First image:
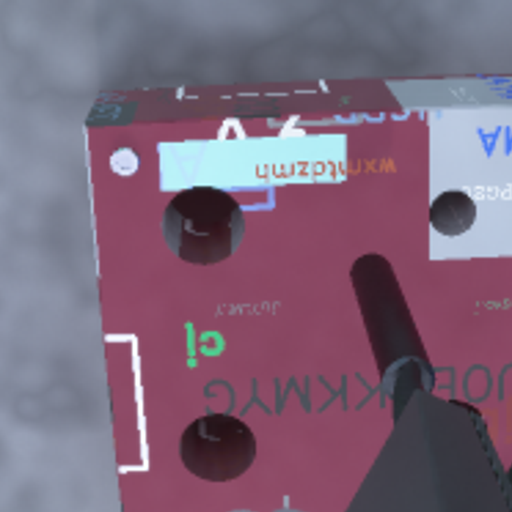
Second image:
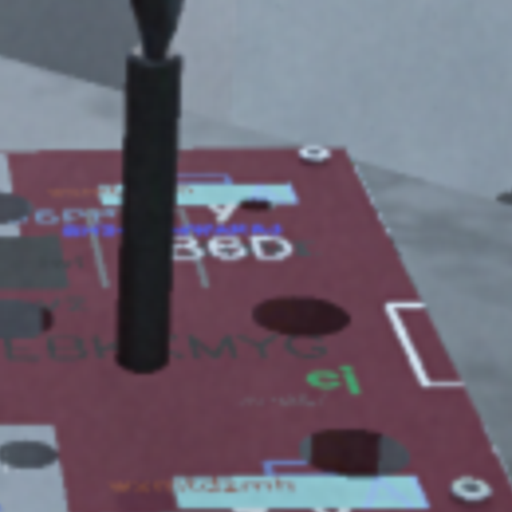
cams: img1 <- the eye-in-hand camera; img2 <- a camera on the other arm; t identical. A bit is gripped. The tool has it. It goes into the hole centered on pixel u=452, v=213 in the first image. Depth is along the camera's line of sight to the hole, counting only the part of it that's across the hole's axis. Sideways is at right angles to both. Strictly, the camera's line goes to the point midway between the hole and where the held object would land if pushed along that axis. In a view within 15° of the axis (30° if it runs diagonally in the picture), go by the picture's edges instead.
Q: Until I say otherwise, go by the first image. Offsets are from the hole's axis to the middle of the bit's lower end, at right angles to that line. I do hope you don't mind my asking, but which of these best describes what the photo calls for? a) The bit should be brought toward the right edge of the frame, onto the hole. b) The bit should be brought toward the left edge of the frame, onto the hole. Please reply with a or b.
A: a
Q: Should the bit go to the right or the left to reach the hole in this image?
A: The right
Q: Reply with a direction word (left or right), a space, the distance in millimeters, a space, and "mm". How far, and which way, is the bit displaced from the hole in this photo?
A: left 13.9 mm
